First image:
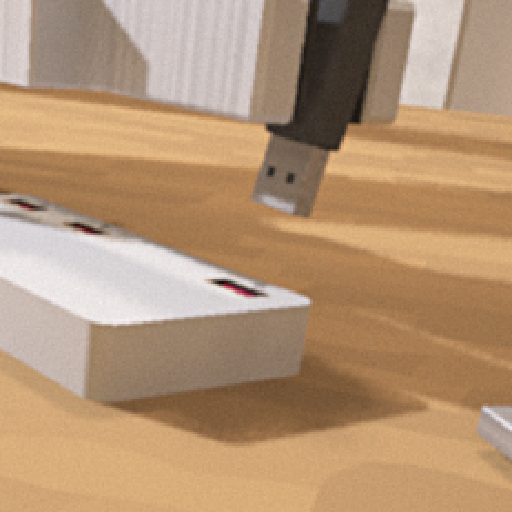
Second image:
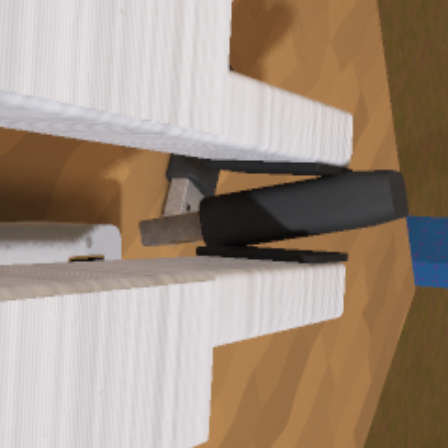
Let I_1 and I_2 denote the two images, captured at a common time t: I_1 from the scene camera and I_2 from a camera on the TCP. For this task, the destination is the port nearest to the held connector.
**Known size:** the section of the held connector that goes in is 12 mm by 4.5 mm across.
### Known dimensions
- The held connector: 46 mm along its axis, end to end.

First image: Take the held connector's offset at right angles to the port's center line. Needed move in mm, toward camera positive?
5.4 mm

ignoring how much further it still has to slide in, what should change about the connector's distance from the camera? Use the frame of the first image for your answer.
make it closer

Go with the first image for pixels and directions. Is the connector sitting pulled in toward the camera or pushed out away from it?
Pushed out away from the camera, 5.4 mm.

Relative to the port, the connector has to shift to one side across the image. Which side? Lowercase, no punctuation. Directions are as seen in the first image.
left

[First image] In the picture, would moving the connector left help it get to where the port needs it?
Yes

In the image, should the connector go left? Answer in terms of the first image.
Yes

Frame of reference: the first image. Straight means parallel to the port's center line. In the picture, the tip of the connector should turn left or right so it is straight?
right

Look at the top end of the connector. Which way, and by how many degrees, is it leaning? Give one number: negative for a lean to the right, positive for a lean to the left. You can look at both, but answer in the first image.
-9.9°

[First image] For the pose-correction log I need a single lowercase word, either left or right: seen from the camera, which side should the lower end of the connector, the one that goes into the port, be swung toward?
right

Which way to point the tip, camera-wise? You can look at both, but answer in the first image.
Away from the camera.

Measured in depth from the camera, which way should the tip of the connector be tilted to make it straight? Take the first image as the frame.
Away from the camera
